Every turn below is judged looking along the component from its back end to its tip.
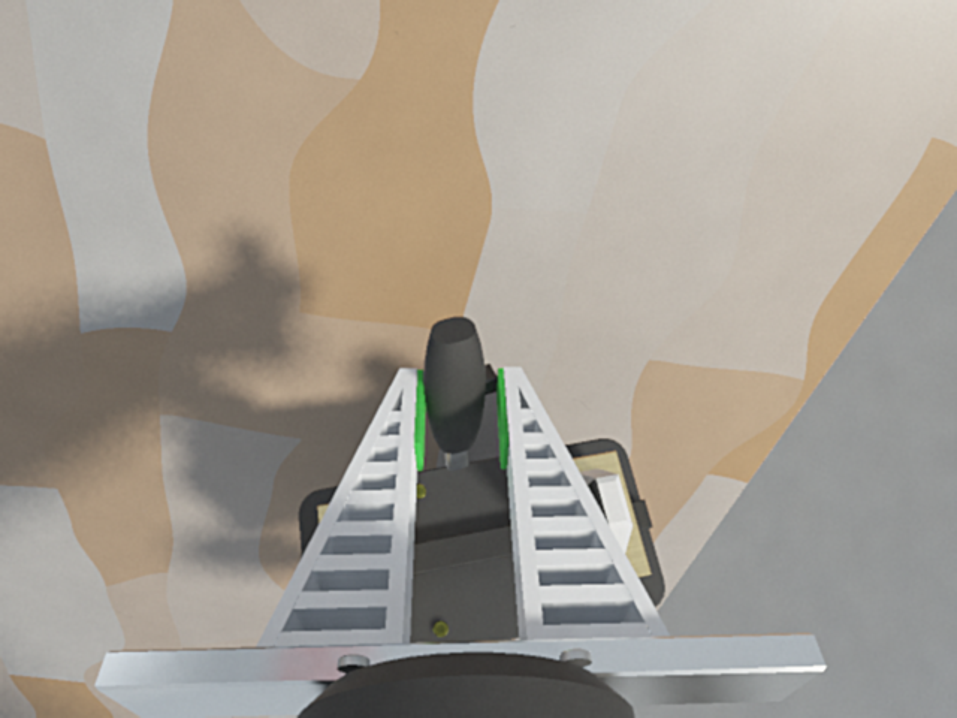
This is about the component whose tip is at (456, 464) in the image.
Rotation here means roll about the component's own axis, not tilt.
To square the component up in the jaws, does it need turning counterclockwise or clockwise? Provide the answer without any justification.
clockwise
